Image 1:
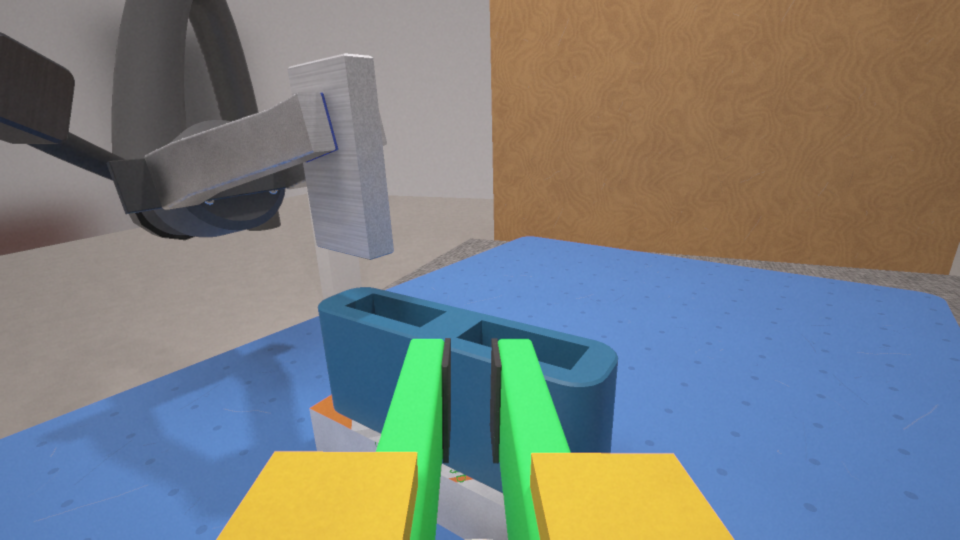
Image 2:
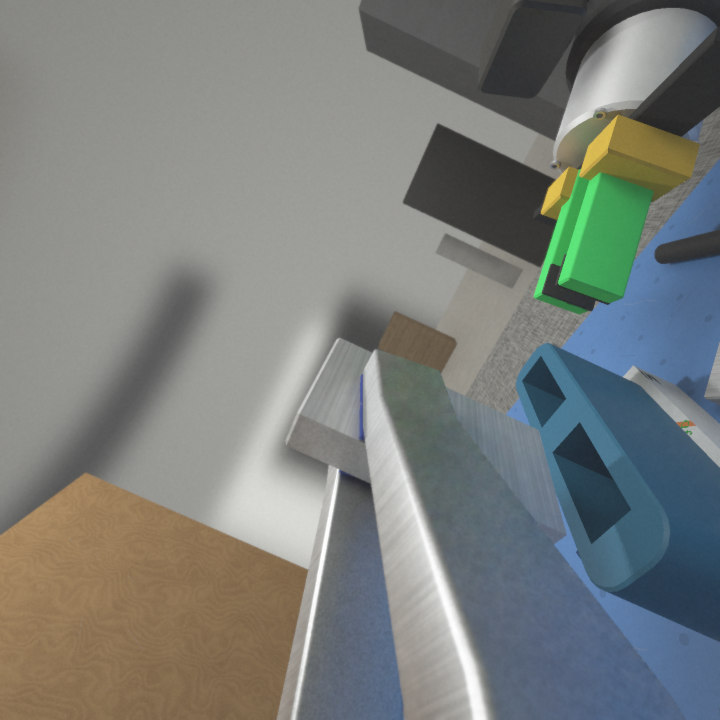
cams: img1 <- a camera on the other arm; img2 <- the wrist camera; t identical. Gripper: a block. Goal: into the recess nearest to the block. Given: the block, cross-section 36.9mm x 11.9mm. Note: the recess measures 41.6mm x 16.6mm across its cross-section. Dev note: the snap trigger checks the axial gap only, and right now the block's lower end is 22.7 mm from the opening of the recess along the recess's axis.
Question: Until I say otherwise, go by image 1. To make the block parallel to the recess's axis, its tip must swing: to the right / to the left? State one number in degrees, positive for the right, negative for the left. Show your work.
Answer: Tip at [354, 250]
50 mm back along its center line: [336, 122]
If it were straight, that would be at [338, 122]
The difference has a component of 1.6 px to the left
At about 2.75 px/mm, that's 1.6 / 2.75 = 0.6 mm
Its back end leans asin(0.6 / 50) = 1° that way, so its tip points to the right
Answer: -1
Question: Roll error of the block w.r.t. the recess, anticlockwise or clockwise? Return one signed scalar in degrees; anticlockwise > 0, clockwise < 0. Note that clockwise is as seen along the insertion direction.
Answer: -6
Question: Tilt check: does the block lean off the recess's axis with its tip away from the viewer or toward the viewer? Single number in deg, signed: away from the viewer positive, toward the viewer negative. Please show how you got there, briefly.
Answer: If it were straight, the block would be seen about 75° from end-on
It's seen about 75° from end-on
Its back end leans 75 - 75 = 0°
Answer: 0
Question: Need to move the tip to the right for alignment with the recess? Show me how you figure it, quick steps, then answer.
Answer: Tip at [354, 250], recess at [394, 308]
Gap along the axis ≈ 22.7 mm
Pushed straight in, it lands at [360, 300]
Its miss has a component of 32.8 px to the left
Scale that way ≈ 2.44 px/mm
Offset = 32.8 / 2.44 = 13.4 mm
Answer: Yes
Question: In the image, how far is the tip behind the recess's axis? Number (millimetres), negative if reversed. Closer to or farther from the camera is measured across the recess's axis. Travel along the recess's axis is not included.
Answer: 13.2
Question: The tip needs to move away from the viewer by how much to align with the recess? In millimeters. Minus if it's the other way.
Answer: -13.2
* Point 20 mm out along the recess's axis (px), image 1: [389, 261]
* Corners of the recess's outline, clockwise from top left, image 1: [344, 305], [372, 293], [447, 311], [420, 327]
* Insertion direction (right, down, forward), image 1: [0.04, 0.95, 0.32]
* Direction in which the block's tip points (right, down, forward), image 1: [0.05, 0.95, 0.32]
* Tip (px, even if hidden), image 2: [539, 487]
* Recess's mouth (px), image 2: [584, 476]
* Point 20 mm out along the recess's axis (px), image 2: [530, 451]
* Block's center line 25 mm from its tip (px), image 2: [461, 452]
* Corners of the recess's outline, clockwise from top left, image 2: [579, 421], [631, 509], [591, 544], [552, 452]
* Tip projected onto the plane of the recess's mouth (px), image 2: [610, 519]
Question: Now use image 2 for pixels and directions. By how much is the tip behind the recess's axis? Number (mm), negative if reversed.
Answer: -16.5
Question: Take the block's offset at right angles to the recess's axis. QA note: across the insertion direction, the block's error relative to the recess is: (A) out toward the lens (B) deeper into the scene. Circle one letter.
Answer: A
